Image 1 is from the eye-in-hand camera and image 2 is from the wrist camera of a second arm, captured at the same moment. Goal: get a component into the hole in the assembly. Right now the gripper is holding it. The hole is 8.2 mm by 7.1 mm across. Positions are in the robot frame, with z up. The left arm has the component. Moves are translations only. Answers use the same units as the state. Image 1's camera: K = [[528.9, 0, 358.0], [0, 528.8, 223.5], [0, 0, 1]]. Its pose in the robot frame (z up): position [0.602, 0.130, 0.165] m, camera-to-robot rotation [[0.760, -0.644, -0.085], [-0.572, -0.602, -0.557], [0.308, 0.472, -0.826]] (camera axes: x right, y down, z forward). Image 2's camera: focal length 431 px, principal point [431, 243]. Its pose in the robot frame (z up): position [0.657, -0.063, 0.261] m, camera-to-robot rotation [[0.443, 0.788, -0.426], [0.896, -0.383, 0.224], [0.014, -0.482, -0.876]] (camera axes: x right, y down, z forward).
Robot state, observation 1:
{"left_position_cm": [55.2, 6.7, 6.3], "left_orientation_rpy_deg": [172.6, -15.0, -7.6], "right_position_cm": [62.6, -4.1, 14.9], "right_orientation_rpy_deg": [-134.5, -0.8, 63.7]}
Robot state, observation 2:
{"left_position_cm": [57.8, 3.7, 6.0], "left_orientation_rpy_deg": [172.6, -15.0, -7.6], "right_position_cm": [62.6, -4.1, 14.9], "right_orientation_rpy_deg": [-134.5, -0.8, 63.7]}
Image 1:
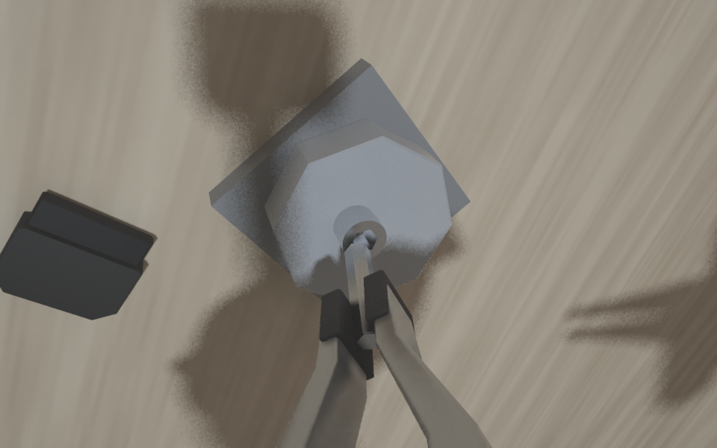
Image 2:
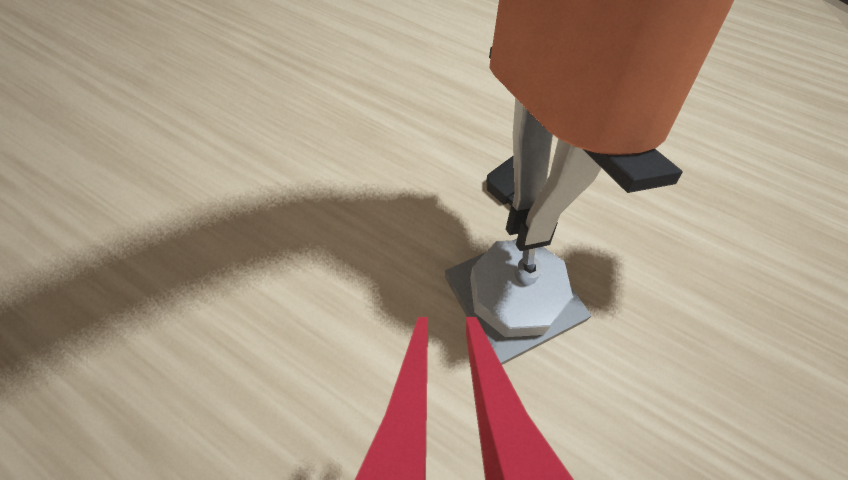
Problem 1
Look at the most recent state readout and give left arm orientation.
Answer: [172.6, -15.0, -7.6]

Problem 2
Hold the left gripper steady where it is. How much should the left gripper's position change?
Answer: [0.0, 0.0, 0.0]
